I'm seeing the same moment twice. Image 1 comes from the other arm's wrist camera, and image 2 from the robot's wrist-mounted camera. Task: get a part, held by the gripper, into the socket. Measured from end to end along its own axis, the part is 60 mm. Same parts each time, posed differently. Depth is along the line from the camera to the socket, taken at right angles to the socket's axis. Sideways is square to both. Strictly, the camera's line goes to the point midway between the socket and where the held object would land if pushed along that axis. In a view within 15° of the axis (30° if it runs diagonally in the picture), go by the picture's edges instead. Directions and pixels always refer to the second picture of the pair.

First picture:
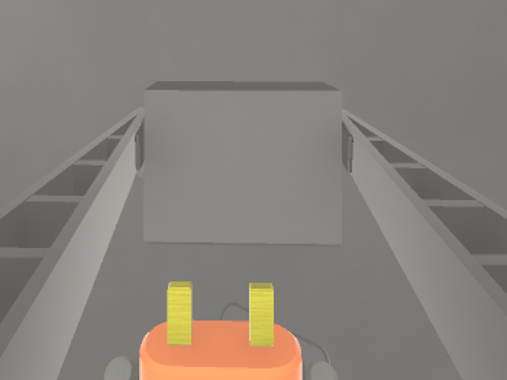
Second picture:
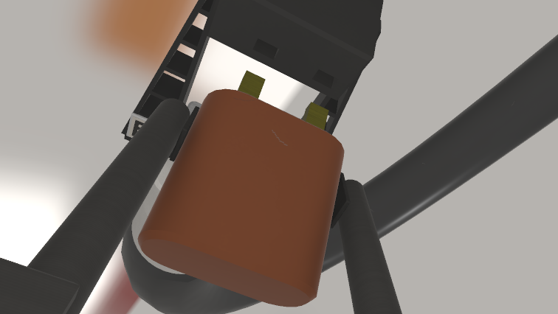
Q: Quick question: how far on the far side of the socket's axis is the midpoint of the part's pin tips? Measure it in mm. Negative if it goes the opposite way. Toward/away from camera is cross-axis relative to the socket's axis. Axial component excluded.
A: 0.0

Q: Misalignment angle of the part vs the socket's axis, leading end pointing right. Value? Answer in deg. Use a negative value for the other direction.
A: 0

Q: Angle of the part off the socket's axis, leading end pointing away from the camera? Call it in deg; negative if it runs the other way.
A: 0

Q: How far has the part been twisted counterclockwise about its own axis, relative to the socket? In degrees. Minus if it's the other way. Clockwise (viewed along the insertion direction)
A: 0
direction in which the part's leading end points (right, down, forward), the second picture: [0.23, -0.80, 0.56]

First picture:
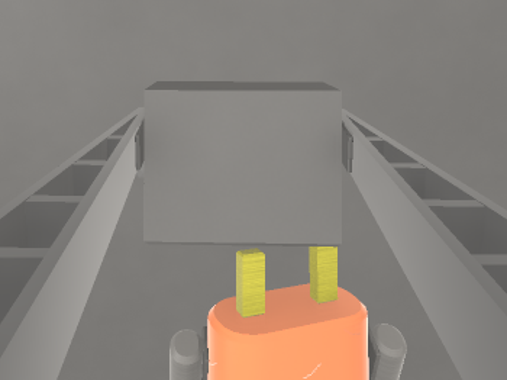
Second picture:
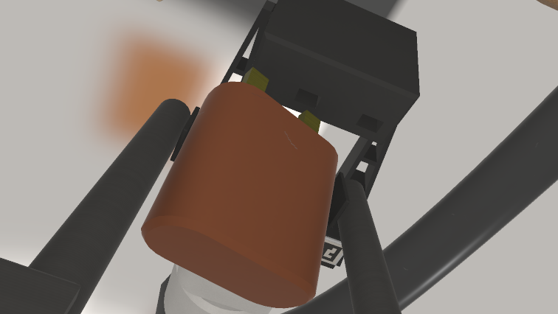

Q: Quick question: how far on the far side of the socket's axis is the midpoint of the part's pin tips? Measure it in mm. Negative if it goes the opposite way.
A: -2.6

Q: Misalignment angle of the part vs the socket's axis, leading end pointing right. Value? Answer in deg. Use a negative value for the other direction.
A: 1

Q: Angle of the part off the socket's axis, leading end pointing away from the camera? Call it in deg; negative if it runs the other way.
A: -4

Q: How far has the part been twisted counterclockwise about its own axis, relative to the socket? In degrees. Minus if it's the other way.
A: -22
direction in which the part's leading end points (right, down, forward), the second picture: [0.20, -0.75, 0.63]

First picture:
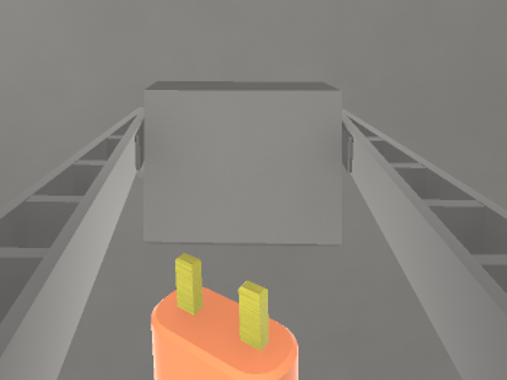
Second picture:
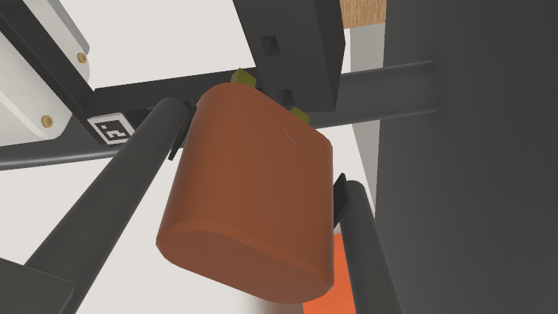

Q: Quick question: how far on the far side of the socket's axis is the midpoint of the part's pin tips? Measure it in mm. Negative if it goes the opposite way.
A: 0.5

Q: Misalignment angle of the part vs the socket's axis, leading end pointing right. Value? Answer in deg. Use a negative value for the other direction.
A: -6

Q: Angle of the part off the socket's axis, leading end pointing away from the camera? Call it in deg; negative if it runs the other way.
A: 5

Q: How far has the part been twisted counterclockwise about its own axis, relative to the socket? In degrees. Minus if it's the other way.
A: 36
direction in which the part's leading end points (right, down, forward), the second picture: [0.06, -0.76, 0.65]

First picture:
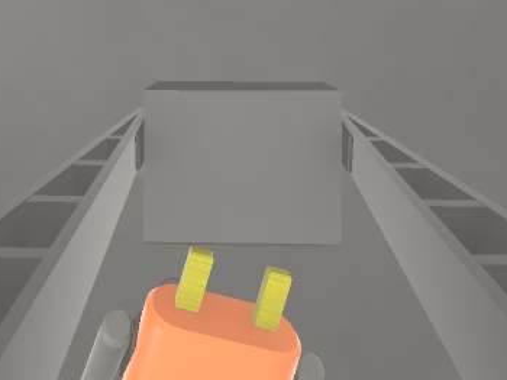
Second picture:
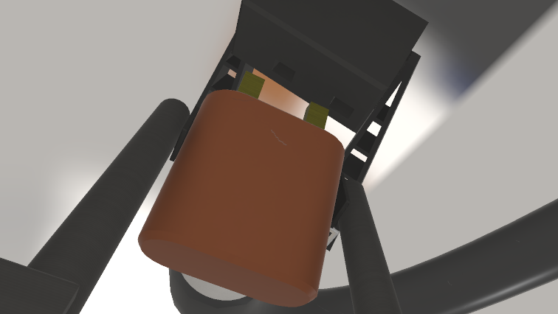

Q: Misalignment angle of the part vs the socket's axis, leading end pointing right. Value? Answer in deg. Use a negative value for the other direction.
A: -16

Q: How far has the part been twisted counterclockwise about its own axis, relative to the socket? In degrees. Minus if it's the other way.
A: -7
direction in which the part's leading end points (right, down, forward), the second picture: [0.23, -0.80, 0.56]

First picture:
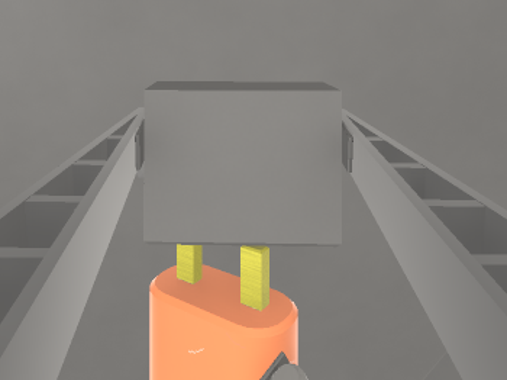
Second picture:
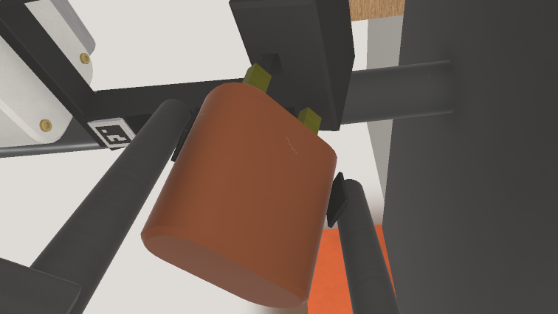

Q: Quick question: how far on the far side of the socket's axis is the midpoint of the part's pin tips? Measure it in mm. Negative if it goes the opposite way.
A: -0.9

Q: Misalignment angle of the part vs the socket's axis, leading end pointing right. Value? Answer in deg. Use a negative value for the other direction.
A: 0

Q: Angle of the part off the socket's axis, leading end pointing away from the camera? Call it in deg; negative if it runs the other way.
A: 0

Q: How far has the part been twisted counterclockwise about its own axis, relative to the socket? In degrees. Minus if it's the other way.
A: 35
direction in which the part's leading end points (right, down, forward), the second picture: [0.23, -0.80, 0.56]

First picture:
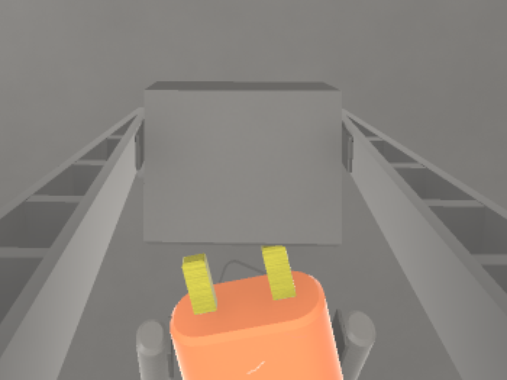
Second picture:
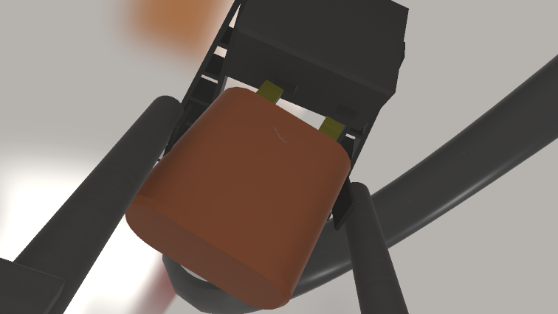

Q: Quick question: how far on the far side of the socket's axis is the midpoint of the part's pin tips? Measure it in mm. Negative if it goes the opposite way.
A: -0.8

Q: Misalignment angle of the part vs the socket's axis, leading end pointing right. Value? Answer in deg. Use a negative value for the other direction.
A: 11

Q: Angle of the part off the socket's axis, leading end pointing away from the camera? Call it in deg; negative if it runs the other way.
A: 10

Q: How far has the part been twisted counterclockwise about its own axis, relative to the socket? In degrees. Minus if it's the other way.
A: 2
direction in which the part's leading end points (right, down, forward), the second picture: [0.40, -0.66, 0.63]
